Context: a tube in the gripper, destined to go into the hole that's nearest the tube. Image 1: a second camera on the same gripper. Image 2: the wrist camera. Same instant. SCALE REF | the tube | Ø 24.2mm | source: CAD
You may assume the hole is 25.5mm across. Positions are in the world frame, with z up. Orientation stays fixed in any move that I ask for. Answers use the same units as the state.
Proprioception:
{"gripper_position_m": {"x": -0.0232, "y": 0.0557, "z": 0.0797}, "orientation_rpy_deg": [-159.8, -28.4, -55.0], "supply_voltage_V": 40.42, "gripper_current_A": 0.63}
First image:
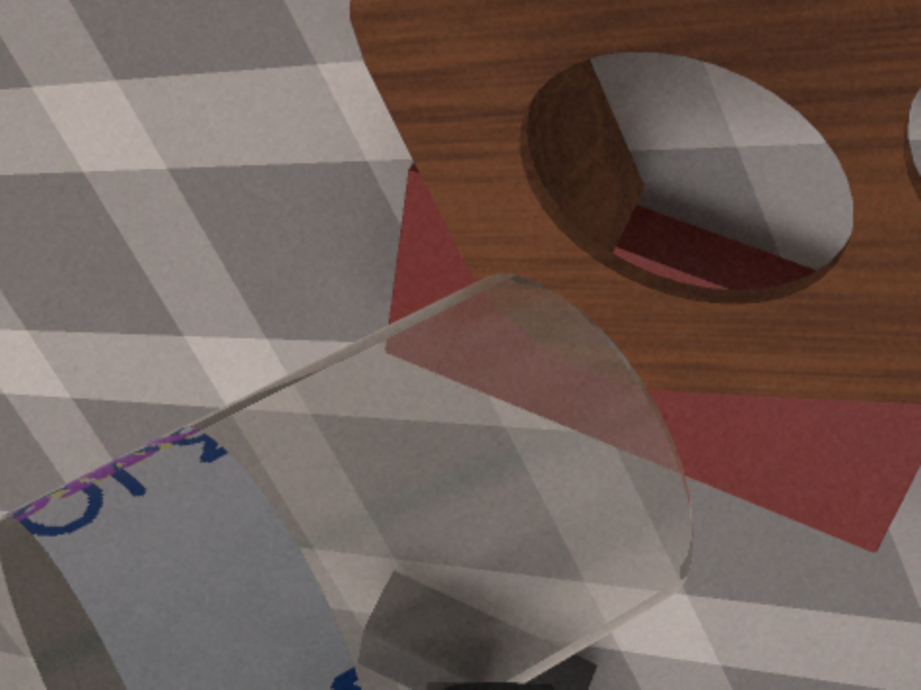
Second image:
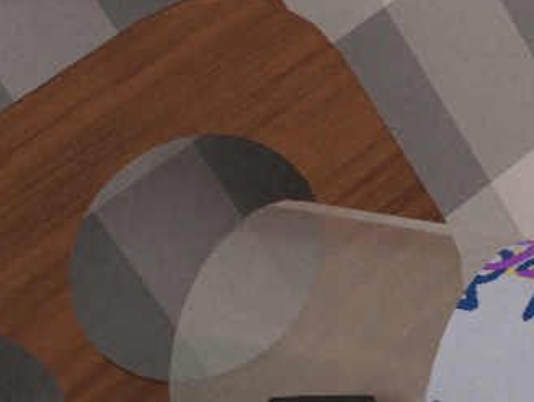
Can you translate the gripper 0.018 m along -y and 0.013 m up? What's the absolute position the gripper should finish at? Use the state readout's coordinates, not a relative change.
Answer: {"x": -0.0232, "y": 0.0377, "z": 0.0927}
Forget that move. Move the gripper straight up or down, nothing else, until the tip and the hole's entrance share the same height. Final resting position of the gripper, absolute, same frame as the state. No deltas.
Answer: {"x": -0.0232, "y": 0.0557, "z": 0.0550}
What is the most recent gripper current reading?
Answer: 0.63 A
